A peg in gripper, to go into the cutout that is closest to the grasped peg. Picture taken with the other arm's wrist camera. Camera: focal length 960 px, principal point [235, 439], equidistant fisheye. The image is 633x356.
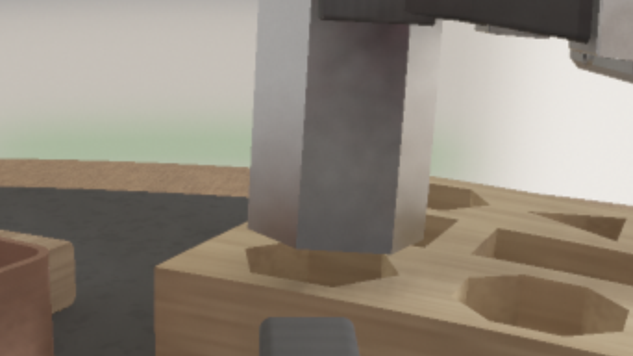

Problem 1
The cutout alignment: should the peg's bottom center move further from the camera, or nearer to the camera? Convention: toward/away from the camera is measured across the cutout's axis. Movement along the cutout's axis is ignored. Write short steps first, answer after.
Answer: Bottom at [336, 233], cutout at [320, 261]
Gap along the axis ≈ 10.7 mm
Pushed straight in, it lands at [333, 277]
Its miss has a component of 15.6 px nearer to the camera
Scale that way ≈ 1.21 px/mm
Offset = 15.6 / 1.21 = 12.9 mm
Answer: Further
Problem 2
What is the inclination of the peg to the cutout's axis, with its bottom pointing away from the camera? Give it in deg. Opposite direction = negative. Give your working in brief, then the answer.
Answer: If it were straight, the peg would be seen about 75° from end-on
It's seen about 78° from end-on
Its back end leans 78 - 75 = 3° further from the camera, so its bottom points nearer to the camera
Answer: -3
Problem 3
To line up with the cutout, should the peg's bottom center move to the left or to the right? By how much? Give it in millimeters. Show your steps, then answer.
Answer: Bottom at [336, 233], cutout at [320, 261]
Gap along the axis ≈ 10.7 mm
Pushed straight in, it lands at [333, 277]
Its miss has a component of 14.5 px to the right
Scale that way ≈ 4.15 px/mm
Offset = 14.5 / 4.15 = 3.5 mm
Answer: 3.5 mm left
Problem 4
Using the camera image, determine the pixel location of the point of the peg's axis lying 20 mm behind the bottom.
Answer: [342, 148]
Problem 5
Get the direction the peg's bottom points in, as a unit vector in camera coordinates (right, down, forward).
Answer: [-0.04, 0.91, 0.42]
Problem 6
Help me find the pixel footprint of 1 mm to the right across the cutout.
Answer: 4.0
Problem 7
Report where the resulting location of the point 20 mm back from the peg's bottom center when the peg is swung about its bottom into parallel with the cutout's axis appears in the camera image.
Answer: [341, 148]
